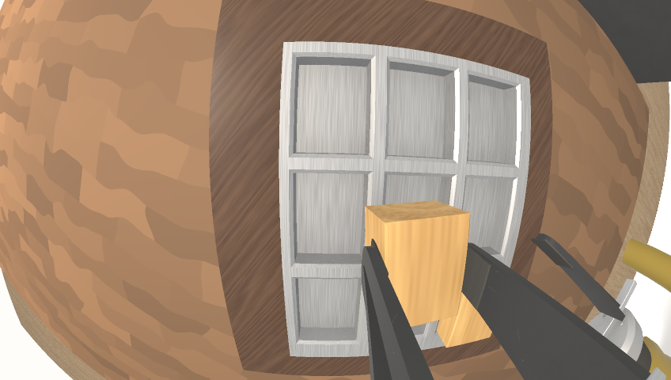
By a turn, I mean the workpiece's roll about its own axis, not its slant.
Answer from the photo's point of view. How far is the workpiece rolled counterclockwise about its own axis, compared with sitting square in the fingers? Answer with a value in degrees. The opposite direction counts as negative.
4
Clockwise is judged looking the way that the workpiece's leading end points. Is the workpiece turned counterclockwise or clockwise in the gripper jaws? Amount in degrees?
4° counterclockwise
